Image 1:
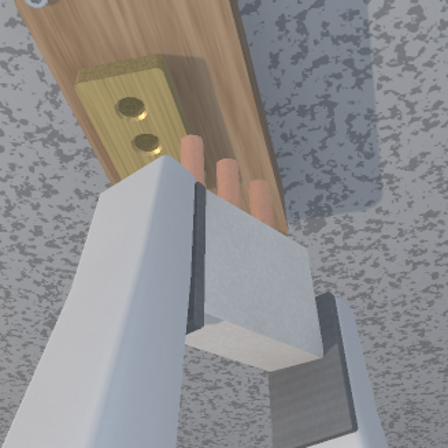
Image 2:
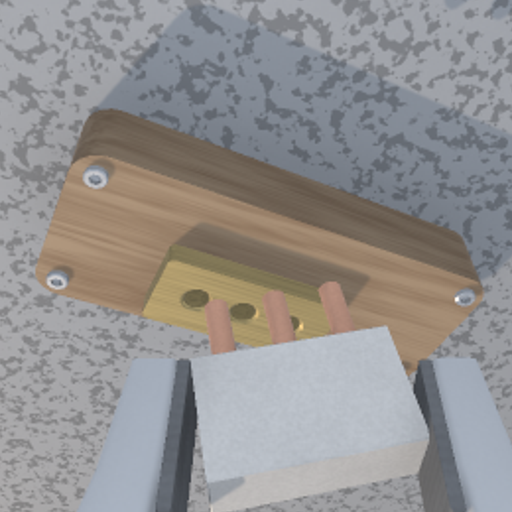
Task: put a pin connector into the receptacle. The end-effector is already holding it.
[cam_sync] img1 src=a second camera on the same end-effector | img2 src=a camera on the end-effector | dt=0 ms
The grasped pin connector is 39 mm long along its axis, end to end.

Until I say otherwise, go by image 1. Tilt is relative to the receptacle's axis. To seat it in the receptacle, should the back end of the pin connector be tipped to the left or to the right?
left

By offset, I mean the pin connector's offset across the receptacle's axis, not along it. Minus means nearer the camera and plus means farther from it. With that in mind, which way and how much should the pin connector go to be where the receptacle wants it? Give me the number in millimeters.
+7.7 mm

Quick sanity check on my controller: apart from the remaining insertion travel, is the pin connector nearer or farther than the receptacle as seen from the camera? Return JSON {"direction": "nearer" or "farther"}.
{"direction": "nearer"}

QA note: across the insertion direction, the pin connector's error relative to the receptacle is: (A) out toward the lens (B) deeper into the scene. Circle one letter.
A

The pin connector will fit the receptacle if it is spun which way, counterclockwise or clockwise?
clockwise

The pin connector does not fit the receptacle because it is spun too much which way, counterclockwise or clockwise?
counterclockwise

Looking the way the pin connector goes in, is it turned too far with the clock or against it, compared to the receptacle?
Against it

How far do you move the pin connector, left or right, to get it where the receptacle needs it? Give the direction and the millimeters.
18.6 mm left

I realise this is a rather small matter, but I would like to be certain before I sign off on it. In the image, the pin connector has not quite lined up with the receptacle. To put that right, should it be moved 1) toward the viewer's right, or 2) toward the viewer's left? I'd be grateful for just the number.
2

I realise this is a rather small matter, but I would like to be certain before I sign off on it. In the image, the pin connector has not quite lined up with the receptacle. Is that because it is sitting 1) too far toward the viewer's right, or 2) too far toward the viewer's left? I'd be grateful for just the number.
1

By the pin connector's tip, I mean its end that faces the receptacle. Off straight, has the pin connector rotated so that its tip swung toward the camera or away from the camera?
Toward the camera
